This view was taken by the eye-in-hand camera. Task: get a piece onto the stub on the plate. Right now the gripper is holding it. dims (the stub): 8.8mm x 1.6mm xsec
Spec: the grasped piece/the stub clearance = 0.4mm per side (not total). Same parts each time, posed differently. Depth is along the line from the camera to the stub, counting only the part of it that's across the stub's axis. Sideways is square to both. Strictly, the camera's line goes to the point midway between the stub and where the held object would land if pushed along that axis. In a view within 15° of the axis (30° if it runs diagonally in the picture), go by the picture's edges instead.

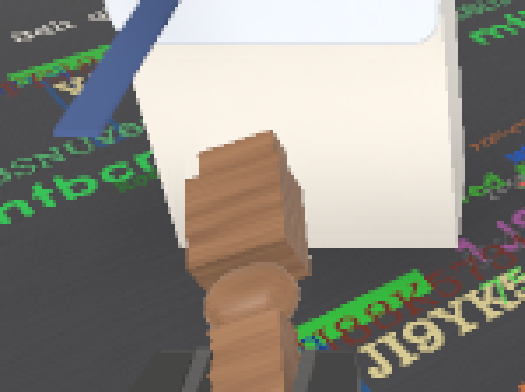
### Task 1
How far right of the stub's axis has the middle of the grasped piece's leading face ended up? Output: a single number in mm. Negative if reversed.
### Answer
27
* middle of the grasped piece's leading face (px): (243, 152)
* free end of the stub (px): (76, 133)

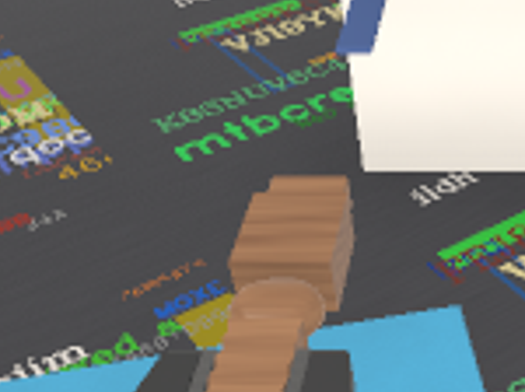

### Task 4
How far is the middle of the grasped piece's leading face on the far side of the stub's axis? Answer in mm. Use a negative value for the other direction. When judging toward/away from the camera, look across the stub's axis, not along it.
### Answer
0

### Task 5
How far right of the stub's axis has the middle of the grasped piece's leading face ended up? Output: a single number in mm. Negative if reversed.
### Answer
0
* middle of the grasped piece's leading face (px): (312, 190)
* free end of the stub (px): (353, 50)

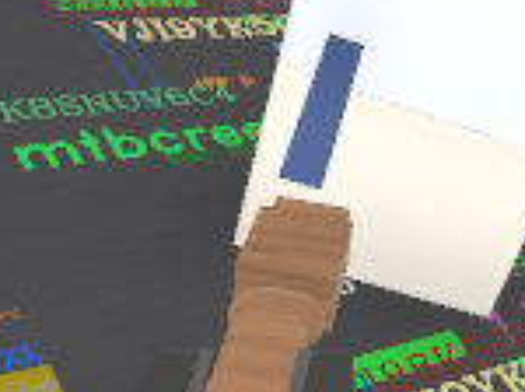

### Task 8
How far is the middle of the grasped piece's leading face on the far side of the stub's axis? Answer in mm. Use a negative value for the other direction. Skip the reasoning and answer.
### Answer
0

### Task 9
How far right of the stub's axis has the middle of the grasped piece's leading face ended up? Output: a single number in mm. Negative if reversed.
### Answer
4
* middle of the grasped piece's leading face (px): (312, 216)
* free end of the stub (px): (300, 180)

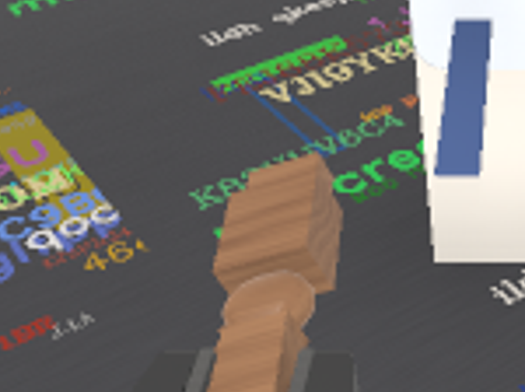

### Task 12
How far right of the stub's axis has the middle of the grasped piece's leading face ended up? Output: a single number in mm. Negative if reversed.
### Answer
-30
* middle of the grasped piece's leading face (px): (291, 174)
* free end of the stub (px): (457, 173)

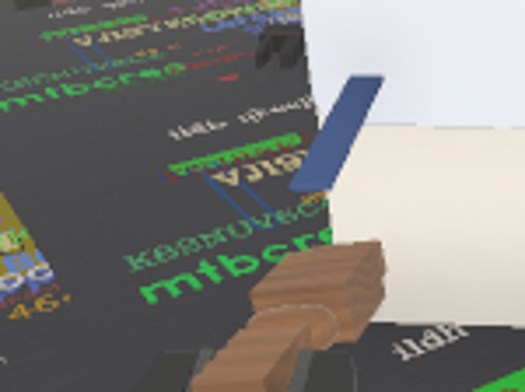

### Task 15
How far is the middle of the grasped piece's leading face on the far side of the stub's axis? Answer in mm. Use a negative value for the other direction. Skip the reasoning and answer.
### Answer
5

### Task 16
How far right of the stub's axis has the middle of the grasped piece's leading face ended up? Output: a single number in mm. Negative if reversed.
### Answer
13
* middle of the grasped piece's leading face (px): (349, 259)
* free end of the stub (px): (310, 187)

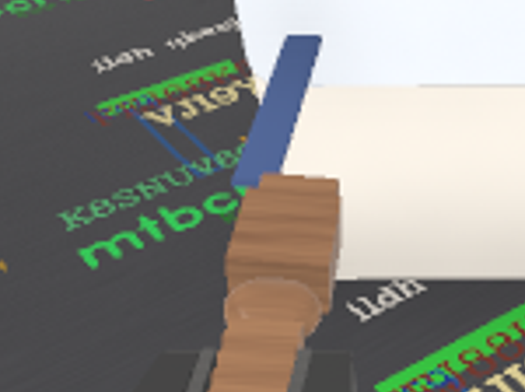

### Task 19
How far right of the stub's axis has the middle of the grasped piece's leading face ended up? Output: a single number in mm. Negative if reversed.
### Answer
9
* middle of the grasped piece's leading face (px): (301, 189)
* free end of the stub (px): (253, 184)

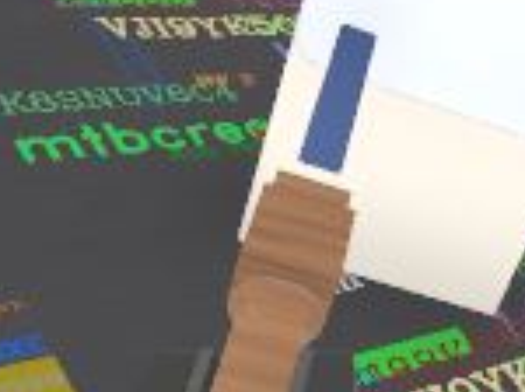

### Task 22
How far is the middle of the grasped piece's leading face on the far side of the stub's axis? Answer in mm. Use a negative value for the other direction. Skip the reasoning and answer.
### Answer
0

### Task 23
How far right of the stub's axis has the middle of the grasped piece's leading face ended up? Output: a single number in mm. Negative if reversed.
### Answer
0
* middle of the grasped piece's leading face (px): (311, 193)
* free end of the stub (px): (319, 164)

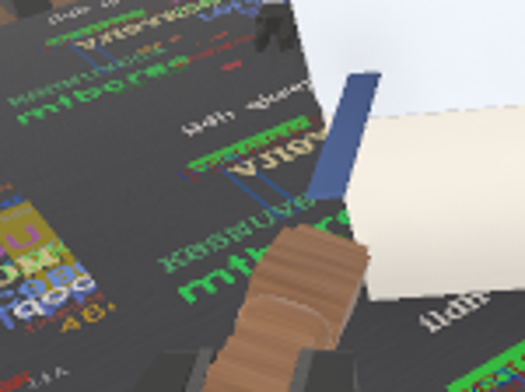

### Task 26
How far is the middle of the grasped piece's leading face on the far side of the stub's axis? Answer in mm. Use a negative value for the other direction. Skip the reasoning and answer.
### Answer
-4

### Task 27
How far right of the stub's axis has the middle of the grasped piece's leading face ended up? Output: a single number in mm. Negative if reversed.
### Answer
4
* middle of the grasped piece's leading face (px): (330, 249)
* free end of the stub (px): (325, 195)
